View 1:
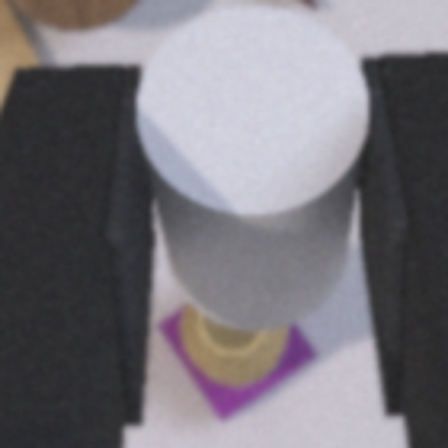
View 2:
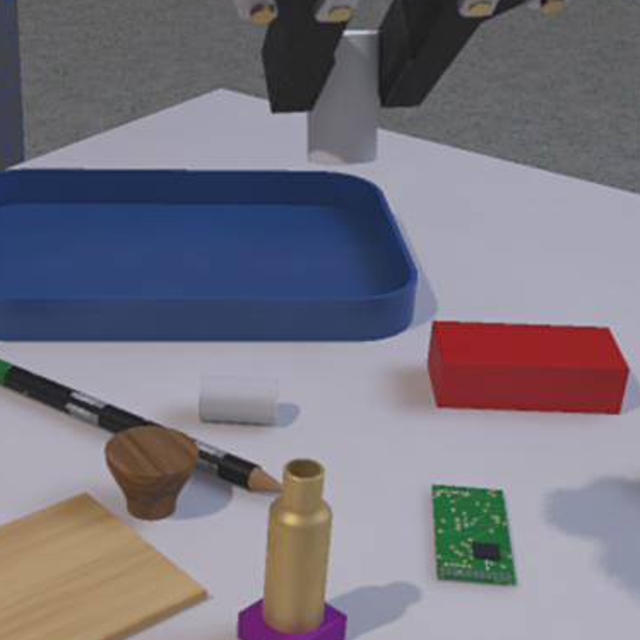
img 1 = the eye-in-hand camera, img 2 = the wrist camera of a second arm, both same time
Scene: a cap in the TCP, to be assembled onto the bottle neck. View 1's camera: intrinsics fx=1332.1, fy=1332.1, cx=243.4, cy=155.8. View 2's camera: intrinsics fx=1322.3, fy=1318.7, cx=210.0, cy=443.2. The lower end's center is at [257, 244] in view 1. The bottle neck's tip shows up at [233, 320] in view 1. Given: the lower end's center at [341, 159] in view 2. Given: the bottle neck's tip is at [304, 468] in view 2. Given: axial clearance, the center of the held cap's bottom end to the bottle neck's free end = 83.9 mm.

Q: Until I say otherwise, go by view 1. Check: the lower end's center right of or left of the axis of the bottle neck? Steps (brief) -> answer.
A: Lower end at [257, 244], bottle neck at [233, 320]
Gap along the axis ≈ 83.9 mm
Pushed straight on, it lands at [255, 317]
Its miss has a component of 22.7 px right
Scale that way ≈ 6.67 px/mm
Offset = 22.7 / 6.67 = 3.4 mm
=> right
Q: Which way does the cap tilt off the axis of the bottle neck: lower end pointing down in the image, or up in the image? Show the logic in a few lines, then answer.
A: Lower end at [257, 244]
20 mm back along its center line: [254, 152]
If it were straight, that would be at [258, 209]
The difference has a component of 57.7 px up in the image
At about 13.33 px/mm, that's 57.7 / 13.33 = 4.3 mm
Its rear end leans asin(4.3 / 20) = 12° that way, so its lower end points down in the image
=> down
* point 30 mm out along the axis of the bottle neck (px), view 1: [229, 303]
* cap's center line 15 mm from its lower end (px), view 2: [342, 92]
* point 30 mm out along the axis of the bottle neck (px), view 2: [311, 368]
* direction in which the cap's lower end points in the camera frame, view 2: [0.03, 0.94, 0.34]
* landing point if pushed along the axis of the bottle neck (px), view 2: [316, 466]
